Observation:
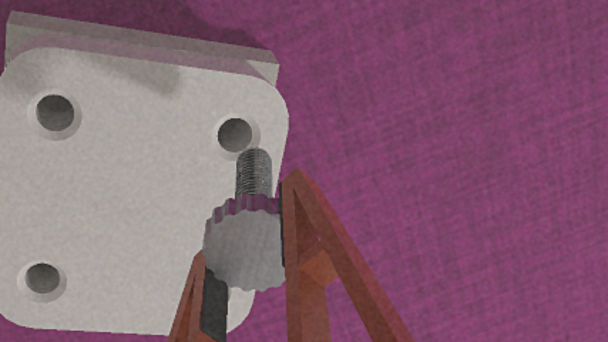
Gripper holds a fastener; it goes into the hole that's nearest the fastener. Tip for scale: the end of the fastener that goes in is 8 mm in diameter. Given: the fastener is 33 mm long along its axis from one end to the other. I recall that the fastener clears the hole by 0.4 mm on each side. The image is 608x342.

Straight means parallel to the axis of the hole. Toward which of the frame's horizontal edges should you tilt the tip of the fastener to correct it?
Toward the bottom edge

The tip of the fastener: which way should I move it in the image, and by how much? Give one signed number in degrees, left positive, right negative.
11.5°

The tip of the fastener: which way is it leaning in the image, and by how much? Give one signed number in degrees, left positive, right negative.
-11.5°

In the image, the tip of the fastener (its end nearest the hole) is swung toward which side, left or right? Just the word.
right
